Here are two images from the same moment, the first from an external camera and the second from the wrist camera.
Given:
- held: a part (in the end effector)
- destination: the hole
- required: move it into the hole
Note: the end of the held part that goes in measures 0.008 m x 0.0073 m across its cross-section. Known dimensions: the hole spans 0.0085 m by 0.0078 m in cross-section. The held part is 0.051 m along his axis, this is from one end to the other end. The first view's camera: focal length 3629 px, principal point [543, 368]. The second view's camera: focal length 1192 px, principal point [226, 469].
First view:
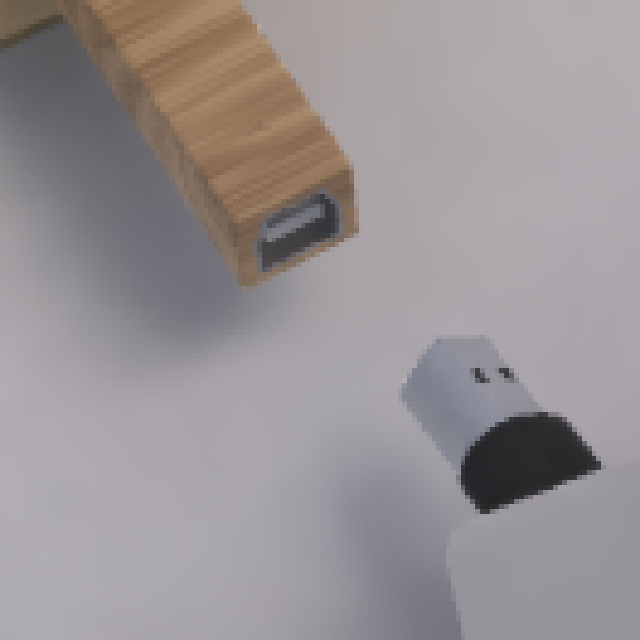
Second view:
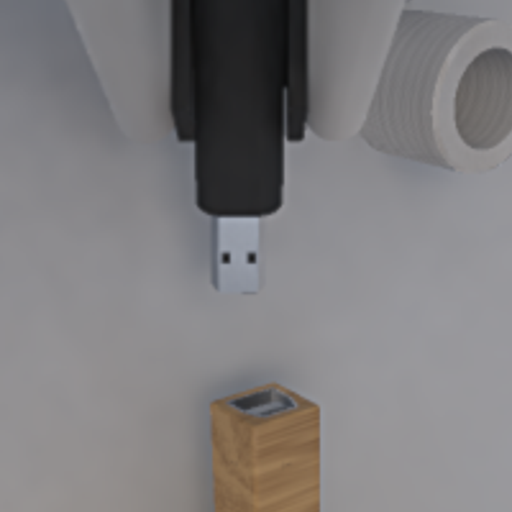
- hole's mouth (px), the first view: [298, 228]
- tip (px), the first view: [445, 363]
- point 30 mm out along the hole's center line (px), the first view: [453, 459]
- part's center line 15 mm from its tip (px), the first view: [528, 472]
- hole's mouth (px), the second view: [264, 403]
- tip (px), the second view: [238, 284]
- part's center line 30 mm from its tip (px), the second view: [239, 77]
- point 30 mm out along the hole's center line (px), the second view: [261, 216]
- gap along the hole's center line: 21 mm
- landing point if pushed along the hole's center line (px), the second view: [242, 411]
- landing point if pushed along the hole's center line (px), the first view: [338, 206]
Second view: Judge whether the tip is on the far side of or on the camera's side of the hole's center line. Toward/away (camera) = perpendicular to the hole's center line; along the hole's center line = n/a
camera's side
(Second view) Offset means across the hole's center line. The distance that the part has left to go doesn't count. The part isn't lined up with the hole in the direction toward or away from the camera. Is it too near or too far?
Too near
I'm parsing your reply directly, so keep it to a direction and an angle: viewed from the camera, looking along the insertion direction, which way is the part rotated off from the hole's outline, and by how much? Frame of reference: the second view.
clockwise 35.9°
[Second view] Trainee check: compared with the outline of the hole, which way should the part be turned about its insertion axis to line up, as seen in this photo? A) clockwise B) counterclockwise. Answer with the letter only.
B
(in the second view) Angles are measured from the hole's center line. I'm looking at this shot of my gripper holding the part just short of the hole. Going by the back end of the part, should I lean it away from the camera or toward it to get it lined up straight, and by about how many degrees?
Away from the camera, 5.0°
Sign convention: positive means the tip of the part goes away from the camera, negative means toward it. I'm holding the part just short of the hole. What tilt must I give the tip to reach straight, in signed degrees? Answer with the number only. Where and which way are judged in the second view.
-5.0
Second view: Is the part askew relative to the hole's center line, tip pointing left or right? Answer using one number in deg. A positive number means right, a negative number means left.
-1.9
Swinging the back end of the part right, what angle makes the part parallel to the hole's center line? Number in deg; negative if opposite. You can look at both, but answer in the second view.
-1.9
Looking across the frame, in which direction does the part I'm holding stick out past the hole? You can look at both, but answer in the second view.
To the left.
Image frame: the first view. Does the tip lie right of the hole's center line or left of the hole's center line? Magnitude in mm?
right, 4 mm
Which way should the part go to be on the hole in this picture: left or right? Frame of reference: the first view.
left
